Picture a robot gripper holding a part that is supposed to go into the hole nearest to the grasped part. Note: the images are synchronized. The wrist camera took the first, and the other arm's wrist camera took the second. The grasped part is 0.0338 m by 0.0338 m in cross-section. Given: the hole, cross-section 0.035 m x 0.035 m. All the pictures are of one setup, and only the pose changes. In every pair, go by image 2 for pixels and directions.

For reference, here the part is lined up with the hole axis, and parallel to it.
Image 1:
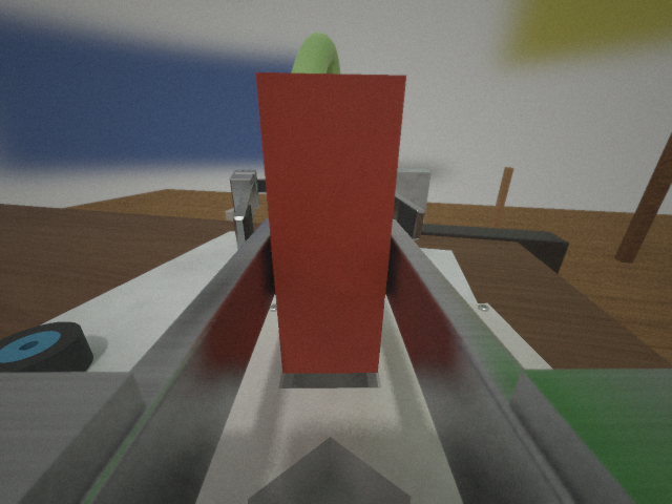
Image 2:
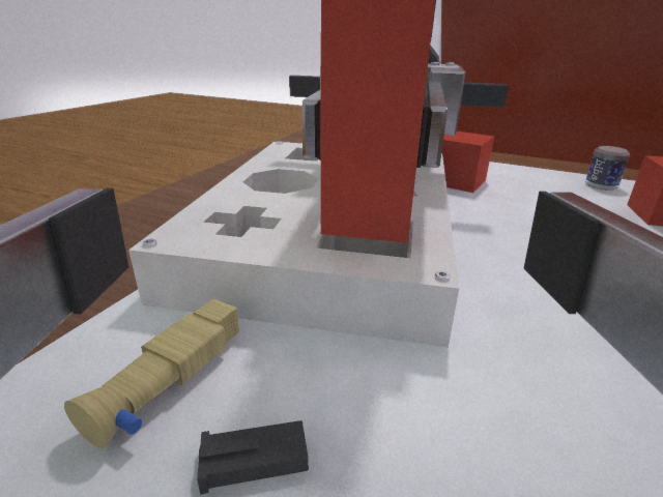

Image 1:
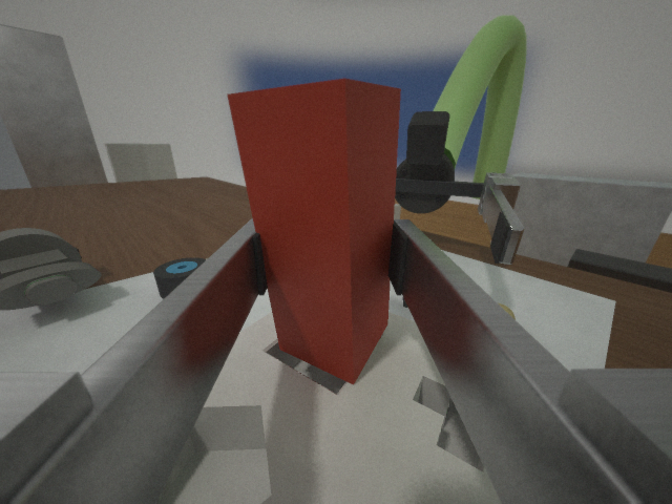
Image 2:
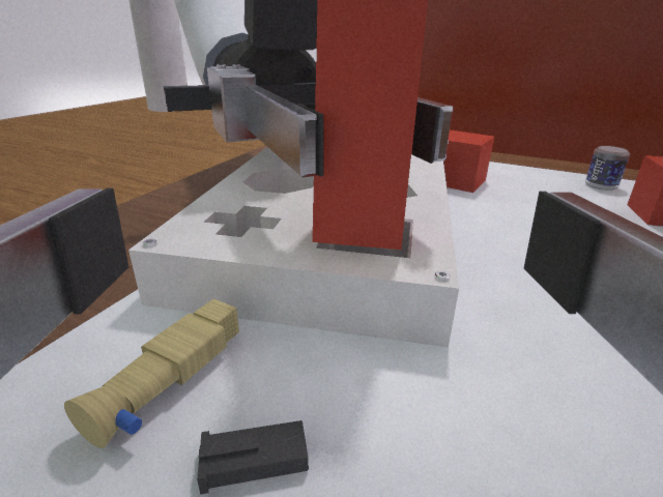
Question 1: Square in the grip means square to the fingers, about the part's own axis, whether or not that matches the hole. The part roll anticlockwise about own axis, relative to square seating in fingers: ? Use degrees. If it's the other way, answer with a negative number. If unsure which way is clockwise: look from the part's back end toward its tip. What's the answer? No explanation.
-31

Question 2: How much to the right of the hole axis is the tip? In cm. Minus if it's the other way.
-0.35

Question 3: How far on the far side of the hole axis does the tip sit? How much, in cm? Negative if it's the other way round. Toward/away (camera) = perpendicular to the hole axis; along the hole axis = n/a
-0.33

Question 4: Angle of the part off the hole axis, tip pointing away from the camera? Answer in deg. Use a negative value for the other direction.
-6
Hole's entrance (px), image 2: [368, 232]

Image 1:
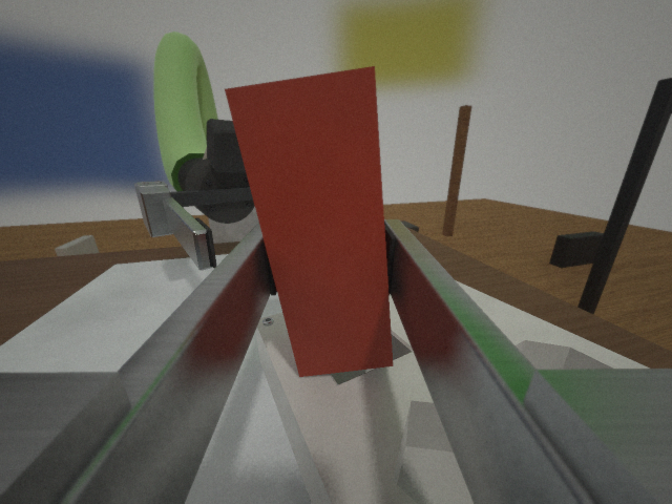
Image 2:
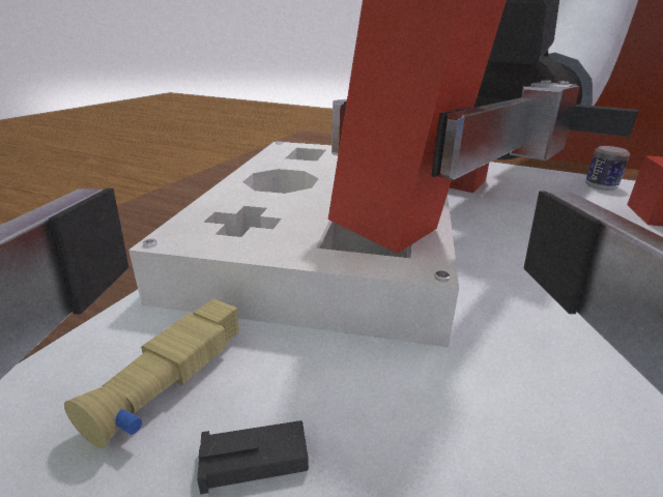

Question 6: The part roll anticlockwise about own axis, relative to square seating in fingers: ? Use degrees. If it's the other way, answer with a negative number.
0

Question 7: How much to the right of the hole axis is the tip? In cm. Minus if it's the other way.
0.63

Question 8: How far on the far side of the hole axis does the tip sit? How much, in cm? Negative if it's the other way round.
0.14

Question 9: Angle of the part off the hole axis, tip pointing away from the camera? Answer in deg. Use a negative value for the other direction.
1
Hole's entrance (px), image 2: [368, 232]

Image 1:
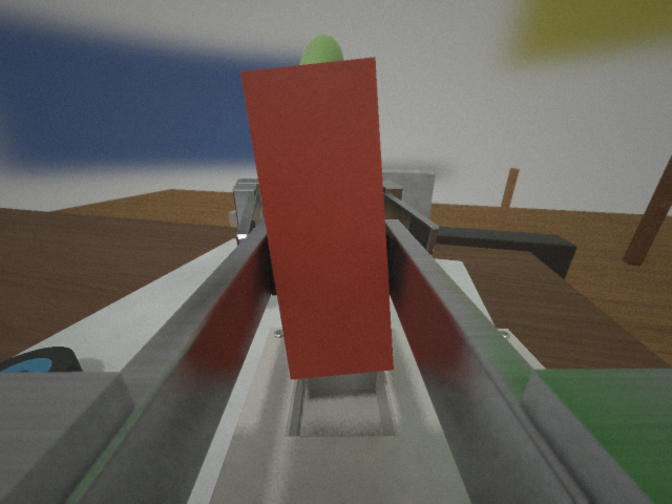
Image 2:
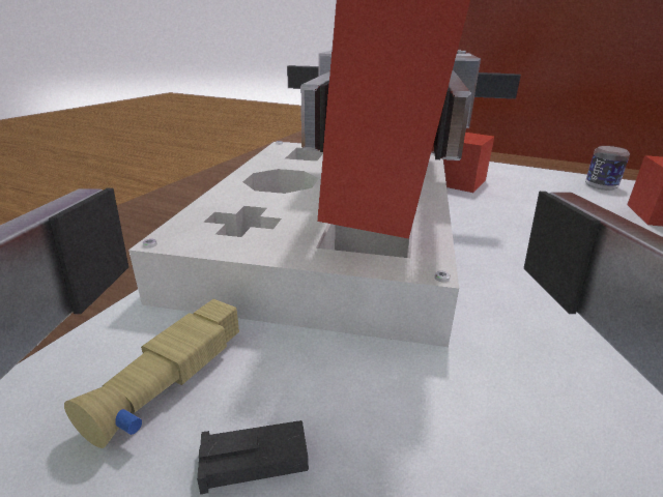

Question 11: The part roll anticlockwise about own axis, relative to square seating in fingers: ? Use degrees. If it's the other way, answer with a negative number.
-1

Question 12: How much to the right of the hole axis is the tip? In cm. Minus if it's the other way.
-0.05

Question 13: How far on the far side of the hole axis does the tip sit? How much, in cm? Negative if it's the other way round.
-0.66

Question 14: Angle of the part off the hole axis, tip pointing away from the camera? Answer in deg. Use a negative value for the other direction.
10
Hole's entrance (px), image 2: [368, 232]

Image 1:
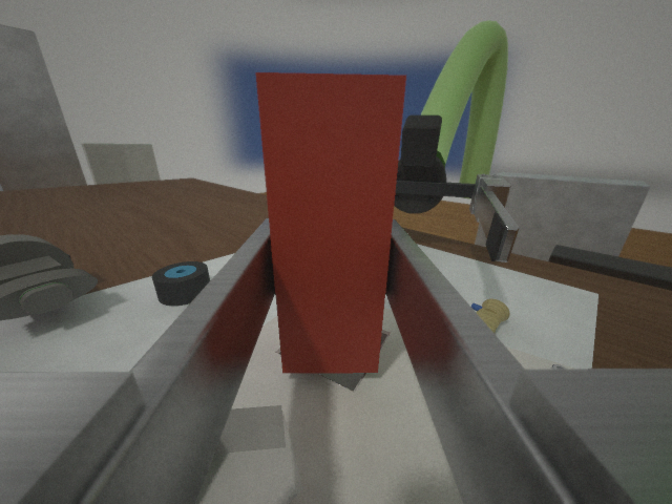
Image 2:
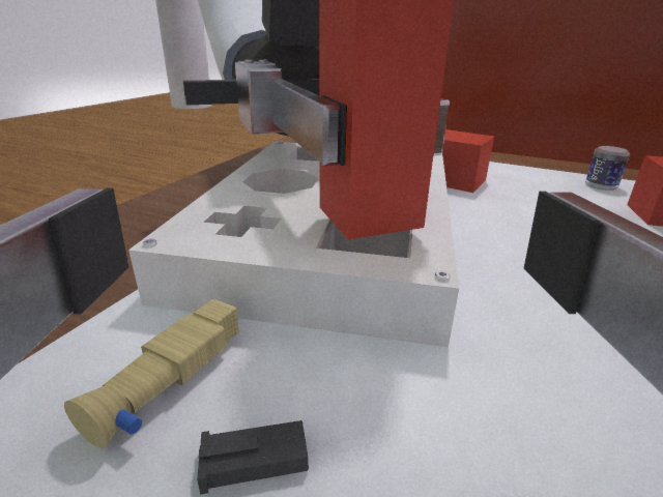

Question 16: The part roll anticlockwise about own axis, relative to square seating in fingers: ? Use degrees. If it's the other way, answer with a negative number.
0

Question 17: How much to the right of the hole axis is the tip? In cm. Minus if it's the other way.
0.01

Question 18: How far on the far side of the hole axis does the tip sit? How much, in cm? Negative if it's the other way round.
0.53

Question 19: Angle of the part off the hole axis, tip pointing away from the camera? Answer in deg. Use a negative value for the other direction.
0
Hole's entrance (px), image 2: [368, 232]

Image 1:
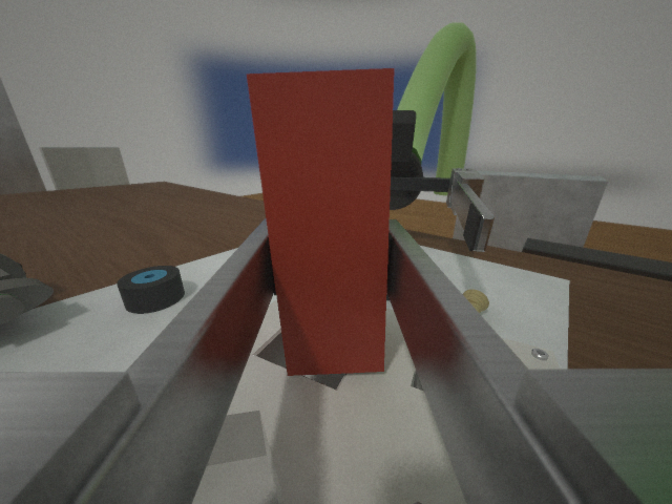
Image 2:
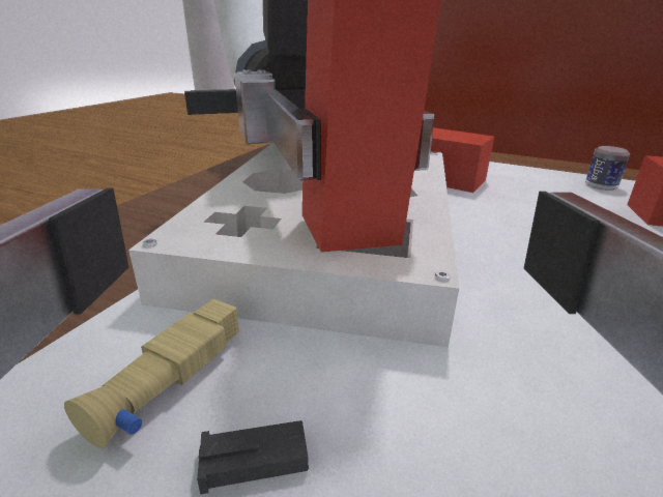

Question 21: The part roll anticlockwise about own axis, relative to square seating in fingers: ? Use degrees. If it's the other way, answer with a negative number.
0

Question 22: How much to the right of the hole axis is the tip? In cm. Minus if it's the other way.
-0.79

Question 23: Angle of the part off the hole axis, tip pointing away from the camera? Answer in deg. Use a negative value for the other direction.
1
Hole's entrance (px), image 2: [368, 232]
